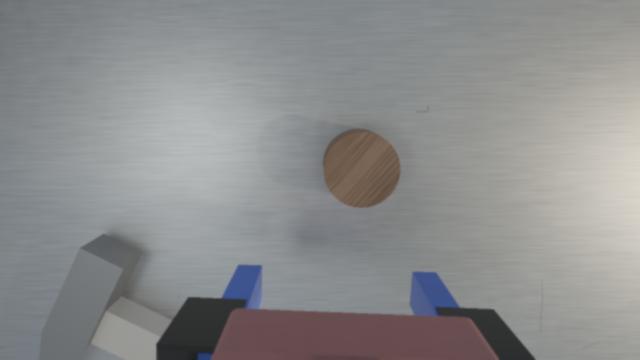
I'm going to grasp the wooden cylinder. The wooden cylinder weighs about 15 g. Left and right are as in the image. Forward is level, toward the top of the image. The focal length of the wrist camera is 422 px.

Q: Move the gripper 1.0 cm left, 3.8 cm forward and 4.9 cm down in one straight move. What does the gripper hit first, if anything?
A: The wooden cylinder
